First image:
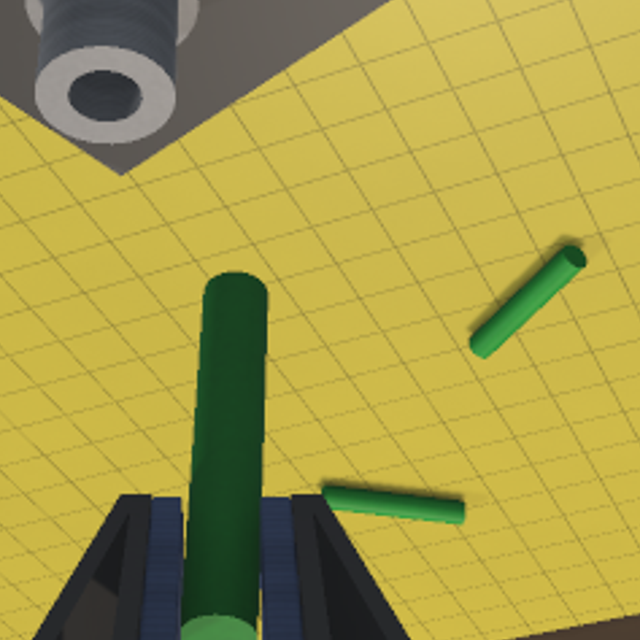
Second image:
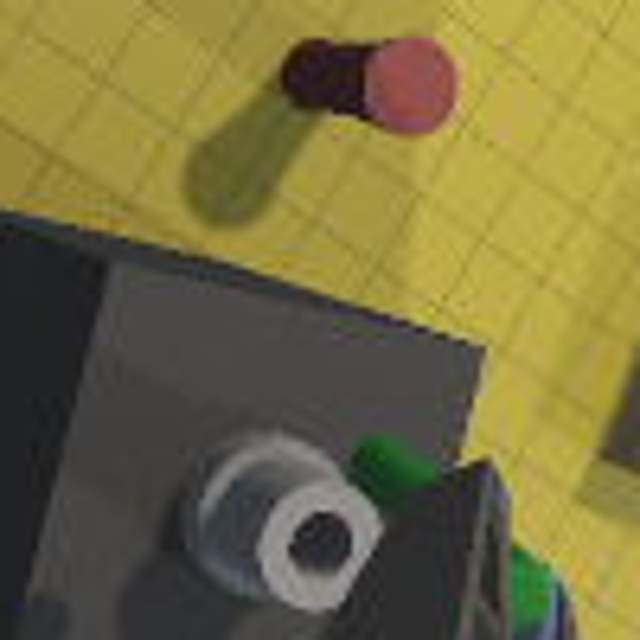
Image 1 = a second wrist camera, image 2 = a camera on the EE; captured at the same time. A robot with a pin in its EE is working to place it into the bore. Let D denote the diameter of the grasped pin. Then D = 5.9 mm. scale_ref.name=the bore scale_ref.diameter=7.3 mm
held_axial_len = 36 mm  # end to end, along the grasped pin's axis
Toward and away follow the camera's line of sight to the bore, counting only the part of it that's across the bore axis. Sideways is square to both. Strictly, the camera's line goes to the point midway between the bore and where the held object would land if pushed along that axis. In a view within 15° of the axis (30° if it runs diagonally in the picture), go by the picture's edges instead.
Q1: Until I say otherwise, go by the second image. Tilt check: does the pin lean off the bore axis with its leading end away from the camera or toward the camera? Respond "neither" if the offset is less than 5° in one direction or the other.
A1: neither
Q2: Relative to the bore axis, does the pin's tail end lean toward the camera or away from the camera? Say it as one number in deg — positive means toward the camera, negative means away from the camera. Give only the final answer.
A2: 1
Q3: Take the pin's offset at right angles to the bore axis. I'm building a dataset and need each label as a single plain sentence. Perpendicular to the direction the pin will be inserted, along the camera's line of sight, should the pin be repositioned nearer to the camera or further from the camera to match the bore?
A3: It should be repositioned further from the camera.
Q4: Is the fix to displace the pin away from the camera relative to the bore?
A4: Yes
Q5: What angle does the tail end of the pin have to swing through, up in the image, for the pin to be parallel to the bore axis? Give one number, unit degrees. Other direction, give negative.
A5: 7
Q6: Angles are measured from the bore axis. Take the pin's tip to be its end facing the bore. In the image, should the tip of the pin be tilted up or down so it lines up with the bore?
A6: down
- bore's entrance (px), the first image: (105, 96)
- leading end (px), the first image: (235, 294)
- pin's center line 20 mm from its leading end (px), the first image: (226, 470)
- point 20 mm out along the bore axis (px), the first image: (93, 257)
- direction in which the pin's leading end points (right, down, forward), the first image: [0.04, -0.64, 0.77]
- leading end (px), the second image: (377, 465)
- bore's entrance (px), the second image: (321, 545)
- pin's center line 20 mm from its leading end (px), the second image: (452, 532)
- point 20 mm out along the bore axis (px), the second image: (401, 592)
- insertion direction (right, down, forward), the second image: [-0.50, -0.11, 0.86]
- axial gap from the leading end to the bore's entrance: 0.021 m
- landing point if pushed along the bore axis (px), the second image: (293, 426)
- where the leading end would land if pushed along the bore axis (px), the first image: (235, 124)
